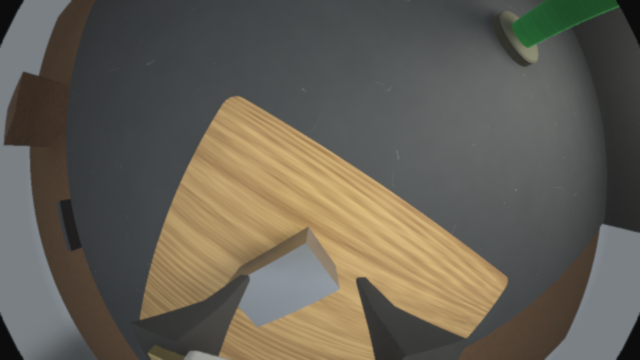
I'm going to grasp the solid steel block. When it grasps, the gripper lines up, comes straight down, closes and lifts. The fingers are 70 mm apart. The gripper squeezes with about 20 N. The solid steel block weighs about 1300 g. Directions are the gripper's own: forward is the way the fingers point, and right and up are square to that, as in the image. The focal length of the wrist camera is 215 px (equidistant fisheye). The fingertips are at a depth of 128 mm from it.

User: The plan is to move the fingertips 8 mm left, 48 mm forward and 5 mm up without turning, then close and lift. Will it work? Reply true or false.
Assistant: false

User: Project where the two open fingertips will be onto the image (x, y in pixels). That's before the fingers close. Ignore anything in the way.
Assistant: (255, 245) and (337, 247)

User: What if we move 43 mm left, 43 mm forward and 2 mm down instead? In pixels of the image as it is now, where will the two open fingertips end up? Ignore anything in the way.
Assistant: (218, 252) and (296, 257)

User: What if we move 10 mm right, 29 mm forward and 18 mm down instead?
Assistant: (274, 281) and (361, 281)

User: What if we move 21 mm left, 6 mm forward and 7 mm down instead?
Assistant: (226, 278) and (323, 284)

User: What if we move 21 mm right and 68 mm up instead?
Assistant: (276, 175) and (393, 175)

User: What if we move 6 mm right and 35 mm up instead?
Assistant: (254, 228) and (368, 229)

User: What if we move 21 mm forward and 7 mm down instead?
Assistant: (258, 272) and (350, 274)
